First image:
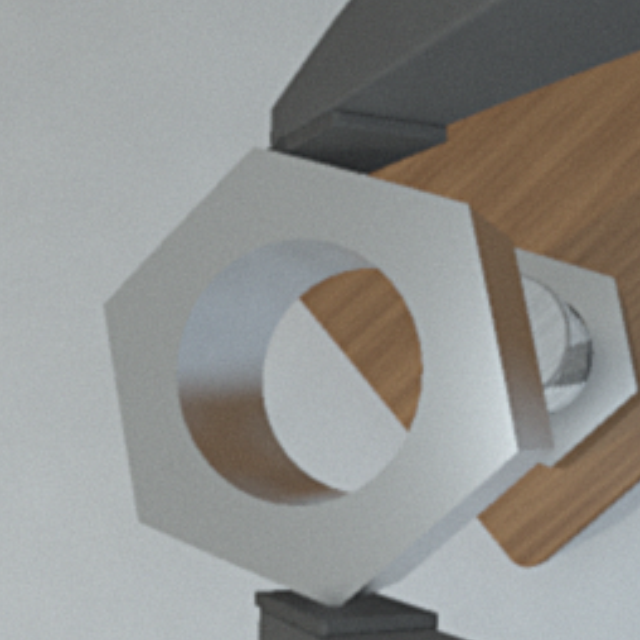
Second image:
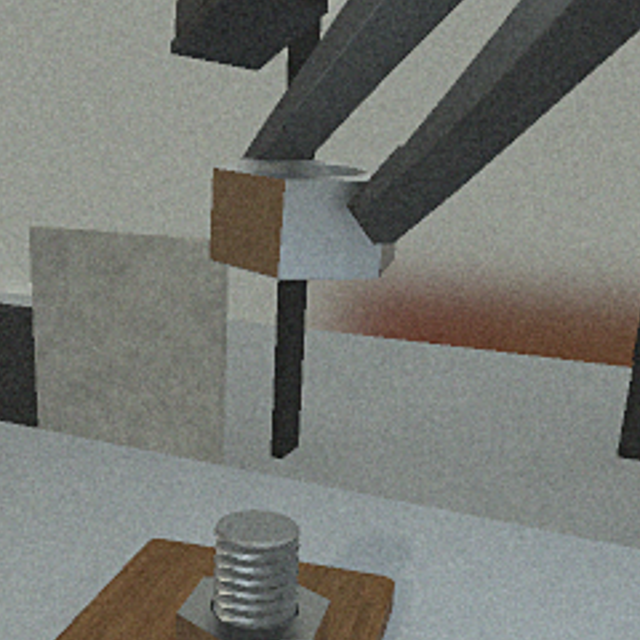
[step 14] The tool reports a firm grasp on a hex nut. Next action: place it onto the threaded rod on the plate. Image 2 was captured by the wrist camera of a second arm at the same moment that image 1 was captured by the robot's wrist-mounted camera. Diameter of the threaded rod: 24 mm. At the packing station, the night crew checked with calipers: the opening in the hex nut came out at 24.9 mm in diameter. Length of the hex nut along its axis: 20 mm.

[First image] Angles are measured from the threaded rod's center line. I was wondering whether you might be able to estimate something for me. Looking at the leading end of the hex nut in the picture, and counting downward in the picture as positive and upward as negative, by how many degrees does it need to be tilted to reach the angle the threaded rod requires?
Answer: +4°

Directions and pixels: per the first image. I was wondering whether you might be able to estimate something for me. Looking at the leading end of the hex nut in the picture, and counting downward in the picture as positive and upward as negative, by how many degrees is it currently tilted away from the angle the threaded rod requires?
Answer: -4°

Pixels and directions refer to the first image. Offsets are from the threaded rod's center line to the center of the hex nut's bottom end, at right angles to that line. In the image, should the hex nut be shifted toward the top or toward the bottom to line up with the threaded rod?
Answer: Toward the top

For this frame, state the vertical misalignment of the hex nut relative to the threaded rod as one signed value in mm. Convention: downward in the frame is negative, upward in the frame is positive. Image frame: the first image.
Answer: -15.1 mm

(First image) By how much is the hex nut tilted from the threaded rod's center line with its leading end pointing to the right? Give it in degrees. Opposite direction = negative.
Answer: 0
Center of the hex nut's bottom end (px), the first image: [365, 380]
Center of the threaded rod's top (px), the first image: [504, 336]
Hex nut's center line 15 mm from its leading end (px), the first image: [315, 374]
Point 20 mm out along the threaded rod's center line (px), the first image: [478, 318]
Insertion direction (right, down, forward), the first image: [0.39, 0.07, 0.92]
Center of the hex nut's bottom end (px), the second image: [303, 260]
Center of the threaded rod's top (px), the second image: [257, 525]
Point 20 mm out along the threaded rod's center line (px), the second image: [260, 456]
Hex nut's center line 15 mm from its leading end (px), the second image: [308, 194]
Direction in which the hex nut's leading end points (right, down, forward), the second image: [-0.04, 0.92, 0.39]
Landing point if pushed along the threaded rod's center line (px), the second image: [288, 547]
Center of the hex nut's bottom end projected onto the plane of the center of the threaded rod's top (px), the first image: [502, 424]
